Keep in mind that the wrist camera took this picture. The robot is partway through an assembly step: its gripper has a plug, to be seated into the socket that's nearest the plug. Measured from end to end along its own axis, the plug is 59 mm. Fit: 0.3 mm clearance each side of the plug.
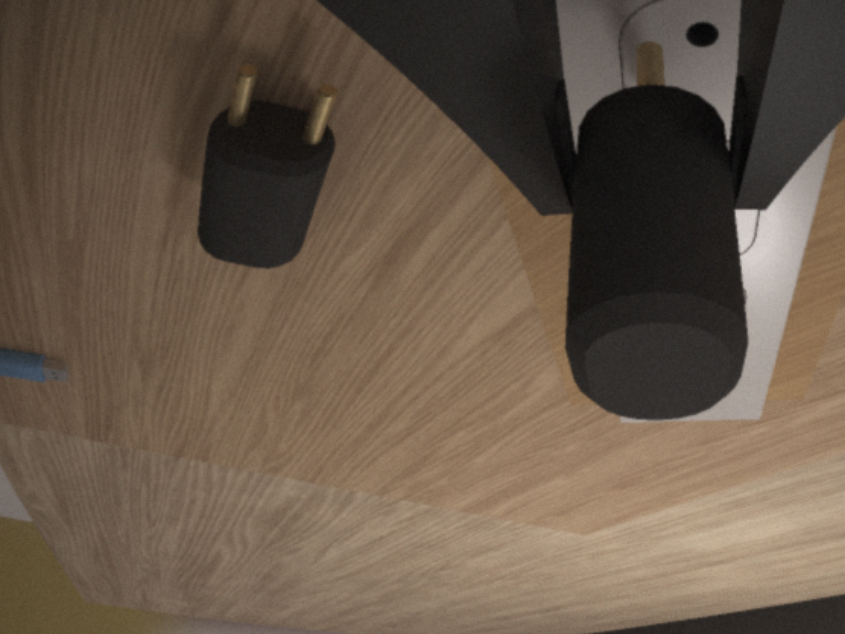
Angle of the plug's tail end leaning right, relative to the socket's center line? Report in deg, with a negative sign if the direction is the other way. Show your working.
Tip at (650, 91)
50 mm back along its center line: (656, 317)
If it were straight, that would be at (656, 317)
The difference has a component of 0.0 px left
At about 7.43 px/mm, that's 0.0 / 7.43 = 0.0 mm
Its tail end leans asin(0.0 / 50) = 0° that way
=> 0
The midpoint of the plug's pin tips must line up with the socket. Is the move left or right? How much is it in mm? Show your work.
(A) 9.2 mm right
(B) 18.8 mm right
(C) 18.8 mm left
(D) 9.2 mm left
Tip at (650, 91), socket at (701, 74)
Gap along the axis ≈ 7.2 mm
Pushed straight in, it lands at (650, 69)
Its miss has a component of 50.5 px left
Scale that way ≈ 5.5 px/mm
Offset = 50.5 / 5.5 = 9.2 mm
=> A
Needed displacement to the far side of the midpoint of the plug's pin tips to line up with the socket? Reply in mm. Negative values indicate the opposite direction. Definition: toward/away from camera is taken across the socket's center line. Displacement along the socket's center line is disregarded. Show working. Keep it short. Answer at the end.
Tip at (650, 91), socket at (701, 74)
Gap along the axis ≈ 7.2 mm
Pushed straight in, it lands at (650, 69)
Its miss has a component of 8.0 px to the near side
Scale that way ≈ 4.09 px/mm
Offset = 8.0 / 4.09 = 2.0 mm
=> +2.0
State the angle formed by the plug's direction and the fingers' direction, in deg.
90
